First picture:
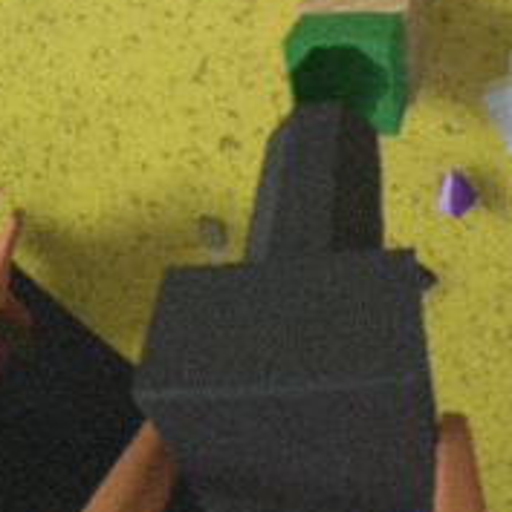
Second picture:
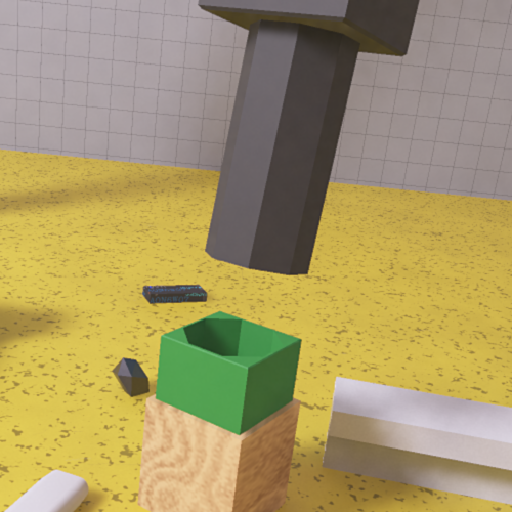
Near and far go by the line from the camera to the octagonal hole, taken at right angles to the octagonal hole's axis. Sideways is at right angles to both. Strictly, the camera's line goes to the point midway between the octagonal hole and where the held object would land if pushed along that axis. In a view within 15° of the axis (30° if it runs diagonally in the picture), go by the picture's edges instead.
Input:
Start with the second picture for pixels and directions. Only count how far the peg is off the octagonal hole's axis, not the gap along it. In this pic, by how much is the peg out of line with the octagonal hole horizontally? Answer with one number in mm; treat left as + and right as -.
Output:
-4.6 mm
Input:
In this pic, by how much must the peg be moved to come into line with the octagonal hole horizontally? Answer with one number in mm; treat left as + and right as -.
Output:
+4.6 mm
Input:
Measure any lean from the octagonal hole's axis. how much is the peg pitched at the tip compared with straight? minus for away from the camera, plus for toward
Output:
+9°
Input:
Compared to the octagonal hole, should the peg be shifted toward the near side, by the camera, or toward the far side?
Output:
Toward the far side, 1.6 mm.
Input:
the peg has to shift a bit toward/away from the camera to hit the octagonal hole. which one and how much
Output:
away, 1.6 mm
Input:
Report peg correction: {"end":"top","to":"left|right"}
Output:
{"end":"top","to":"left"}
